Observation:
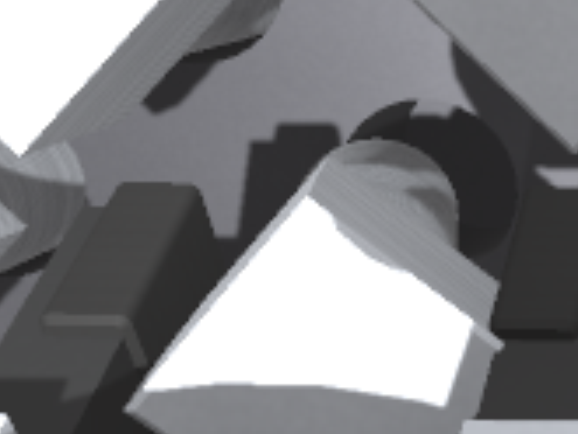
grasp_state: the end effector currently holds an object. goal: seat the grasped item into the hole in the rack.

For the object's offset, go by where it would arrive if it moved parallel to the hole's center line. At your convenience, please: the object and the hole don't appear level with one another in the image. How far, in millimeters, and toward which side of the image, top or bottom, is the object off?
Toward the bottom, 1.7 mm

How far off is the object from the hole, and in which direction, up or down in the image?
1.7 mm down

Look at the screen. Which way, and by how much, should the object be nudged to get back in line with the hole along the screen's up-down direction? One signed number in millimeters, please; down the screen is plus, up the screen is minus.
-1.7 mm

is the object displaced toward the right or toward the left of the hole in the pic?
toward the left

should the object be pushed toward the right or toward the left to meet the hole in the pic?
toward the right

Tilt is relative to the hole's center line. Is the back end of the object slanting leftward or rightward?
It slants rightward.
